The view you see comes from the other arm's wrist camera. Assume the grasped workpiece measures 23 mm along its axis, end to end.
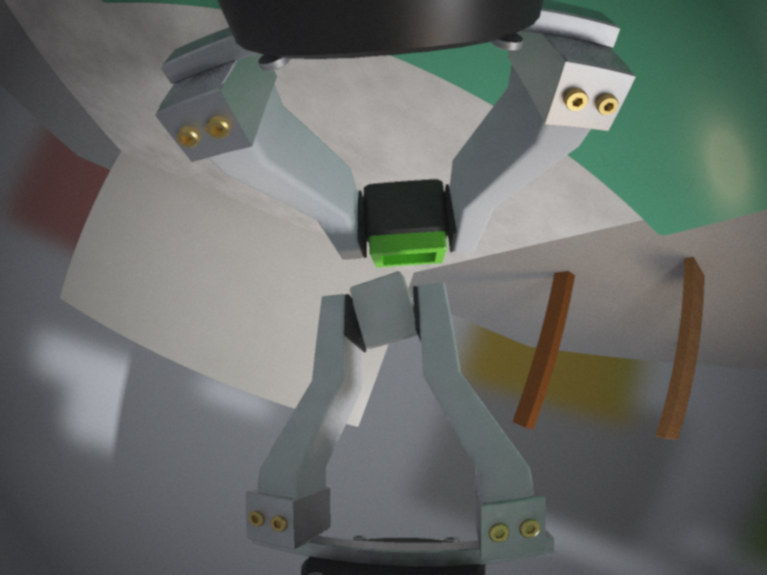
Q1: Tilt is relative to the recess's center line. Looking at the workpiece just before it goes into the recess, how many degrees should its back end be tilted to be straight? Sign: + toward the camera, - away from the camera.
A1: +2°
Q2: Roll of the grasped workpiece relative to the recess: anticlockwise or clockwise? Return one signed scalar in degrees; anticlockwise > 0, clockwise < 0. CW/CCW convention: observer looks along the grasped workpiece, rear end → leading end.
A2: 5
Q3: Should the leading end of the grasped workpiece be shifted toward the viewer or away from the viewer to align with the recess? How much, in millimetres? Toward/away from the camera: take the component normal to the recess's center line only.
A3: 9.2 mm away
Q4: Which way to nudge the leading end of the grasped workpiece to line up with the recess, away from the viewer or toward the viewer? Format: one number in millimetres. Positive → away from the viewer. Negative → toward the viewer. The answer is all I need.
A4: 9.2
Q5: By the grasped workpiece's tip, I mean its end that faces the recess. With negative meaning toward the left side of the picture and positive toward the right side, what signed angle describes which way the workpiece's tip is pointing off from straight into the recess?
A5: -14°
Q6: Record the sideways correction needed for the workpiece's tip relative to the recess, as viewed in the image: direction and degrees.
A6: Right, 14°
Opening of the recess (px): (408, 259)
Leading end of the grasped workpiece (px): (377, 280)
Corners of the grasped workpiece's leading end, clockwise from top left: (351, 286), (397, 270), (401, 275), (358, 289)
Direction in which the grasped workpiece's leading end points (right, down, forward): [-0.29, -0.94, 0.17]
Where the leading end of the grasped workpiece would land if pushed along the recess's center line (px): (376, 253)
